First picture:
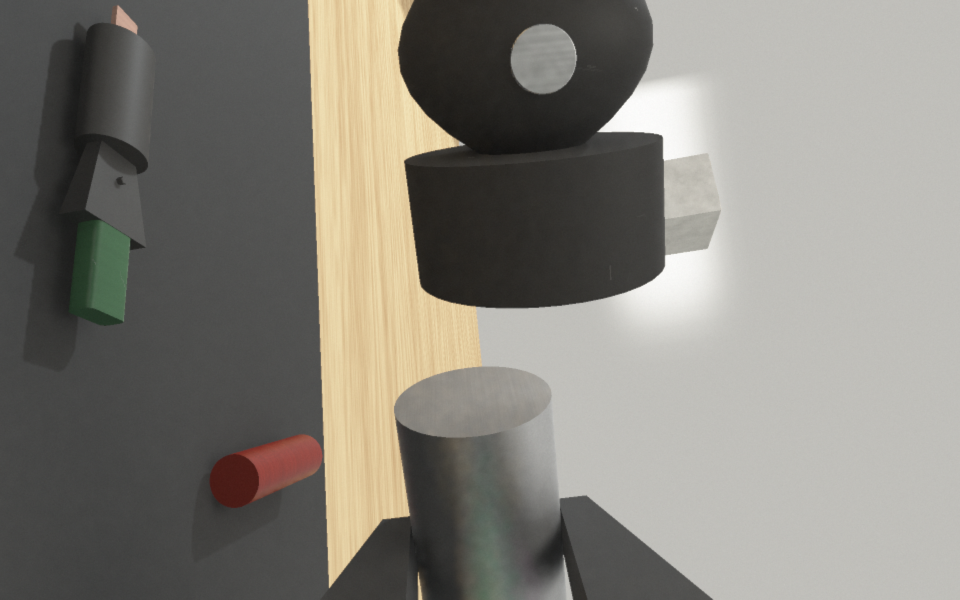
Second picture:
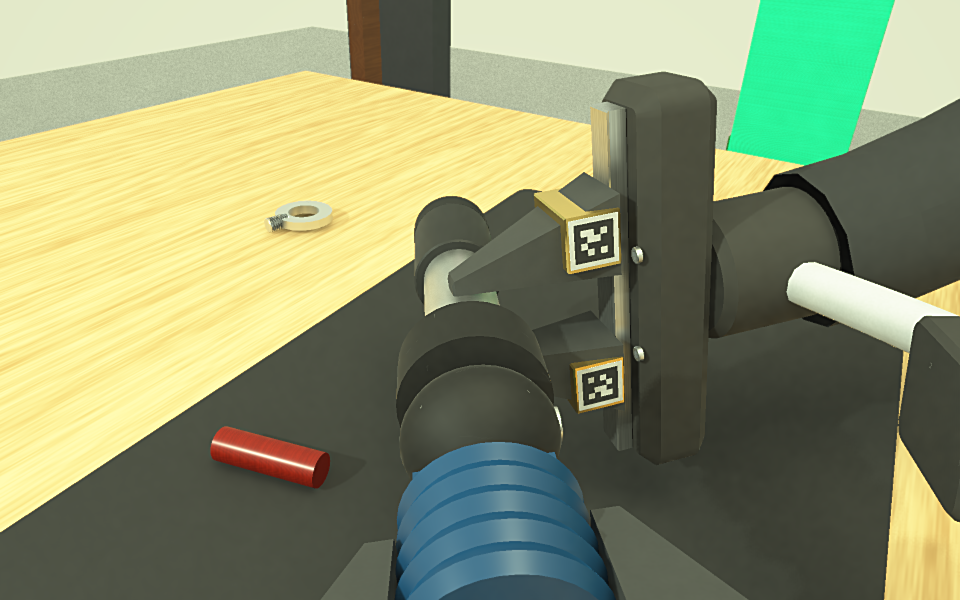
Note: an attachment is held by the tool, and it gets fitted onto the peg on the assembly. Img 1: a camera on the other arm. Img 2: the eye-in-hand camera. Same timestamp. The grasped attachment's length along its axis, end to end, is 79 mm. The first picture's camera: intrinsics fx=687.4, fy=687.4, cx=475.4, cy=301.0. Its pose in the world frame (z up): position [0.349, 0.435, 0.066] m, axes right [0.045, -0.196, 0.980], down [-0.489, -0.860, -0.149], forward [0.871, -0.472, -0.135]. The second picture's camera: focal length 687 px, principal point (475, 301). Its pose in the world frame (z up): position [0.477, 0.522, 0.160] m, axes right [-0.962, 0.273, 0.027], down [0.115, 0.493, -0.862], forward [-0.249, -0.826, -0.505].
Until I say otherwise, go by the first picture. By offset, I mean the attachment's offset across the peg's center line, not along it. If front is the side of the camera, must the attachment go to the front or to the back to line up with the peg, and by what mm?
To the front, 0.7 mm.
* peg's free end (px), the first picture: (472, 398)
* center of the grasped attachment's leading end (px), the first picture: (540, 269)
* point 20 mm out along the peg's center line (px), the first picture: (458, 272)
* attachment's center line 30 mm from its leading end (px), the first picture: (523, 51)
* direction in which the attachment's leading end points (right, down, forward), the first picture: [0.10, 0.95, 0.30]
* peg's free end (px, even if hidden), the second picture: (470, 365)
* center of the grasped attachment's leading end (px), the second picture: (470, 365)
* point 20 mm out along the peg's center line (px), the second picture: (475, 406)
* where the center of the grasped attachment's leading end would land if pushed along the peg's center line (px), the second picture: (464, 328)
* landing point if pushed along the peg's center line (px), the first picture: (549, 389)
